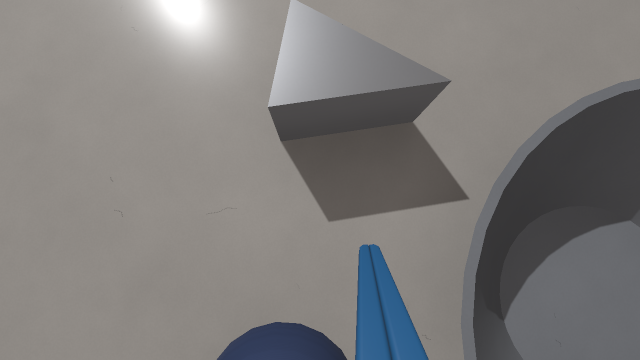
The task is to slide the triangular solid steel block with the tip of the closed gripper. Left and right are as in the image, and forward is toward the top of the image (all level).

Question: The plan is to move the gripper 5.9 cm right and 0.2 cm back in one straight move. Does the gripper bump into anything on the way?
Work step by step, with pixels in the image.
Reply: Path of the gripper's tip: (368, 248) to (535, 254)
Height above the table: 3.6 cm to 3.6 cm
After 1.8 cm, a finger hits the bowl at (465, 324).
Answer: Yes
